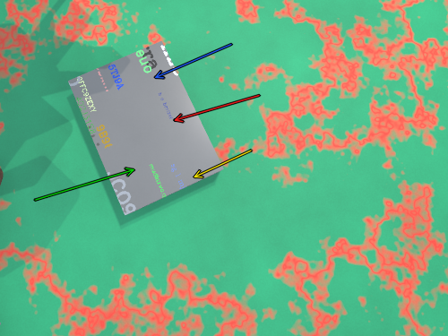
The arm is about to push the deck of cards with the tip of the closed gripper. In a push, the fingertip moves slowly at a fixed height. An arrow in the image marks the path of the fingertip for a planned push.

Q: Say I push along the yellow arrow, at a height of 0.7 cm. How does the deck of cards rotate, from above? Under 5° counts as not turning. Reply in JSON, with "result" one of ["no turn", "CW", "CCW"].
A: {"result": "CW"}
